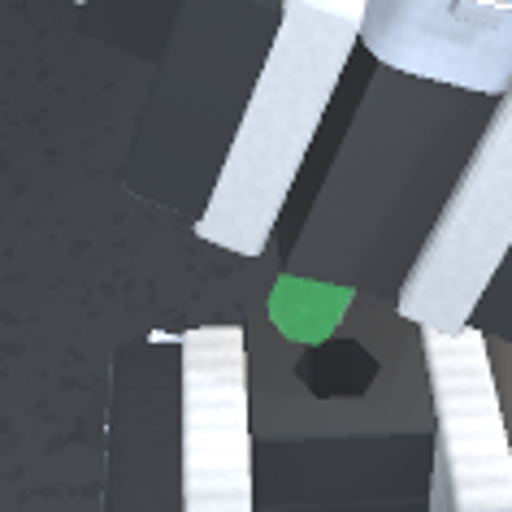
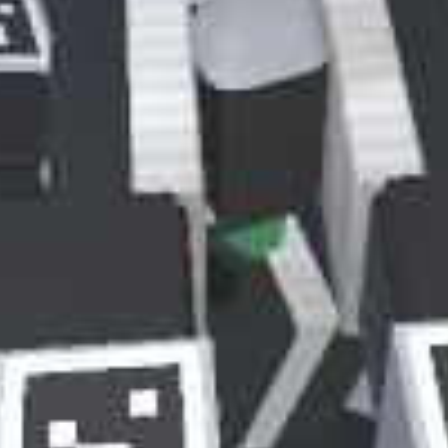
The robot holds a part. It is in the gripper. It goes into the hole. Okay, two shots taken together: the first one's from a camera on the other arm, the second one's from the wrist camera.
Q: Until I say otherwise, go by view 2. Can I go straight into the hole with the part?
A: No. Tilt the part's back end 13.8 deg to the right and 15.2 deg further from the camera, pivoting on its leading end. Move the part 3.0 mm to the left and 2.5 mm nearer to the camera. Then guide it straight in.
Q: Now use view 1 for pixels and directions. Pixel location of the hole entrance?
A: [336, 367]
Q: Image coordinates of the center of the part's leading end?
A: [298, 323]
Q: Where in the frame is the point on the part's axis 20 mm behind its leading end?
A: [375, 164]
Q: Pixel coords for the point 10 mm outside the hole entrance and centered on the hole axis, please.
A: [339, 297]
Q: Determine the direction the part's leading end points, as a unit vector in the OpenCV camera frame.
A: [-0.34, 0.75, 0.56]
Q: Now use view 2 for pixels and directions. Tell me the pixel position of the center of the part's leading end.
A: [254, 236]
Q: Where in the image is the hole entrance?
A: [206, 279]
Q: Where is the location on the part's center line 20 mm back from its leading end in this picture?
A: [257, 123]
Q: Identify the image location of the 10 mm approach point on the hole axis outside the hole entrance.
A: [233, 218]
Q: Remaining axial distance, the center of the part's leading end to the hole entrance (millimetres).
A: 6.8 mm
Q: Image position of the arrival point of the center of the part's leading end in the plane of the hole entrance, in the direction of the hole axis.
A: [236, 276]
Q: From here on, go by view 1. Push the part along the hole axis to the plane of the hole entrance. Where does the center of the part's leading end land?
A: [298, 370]
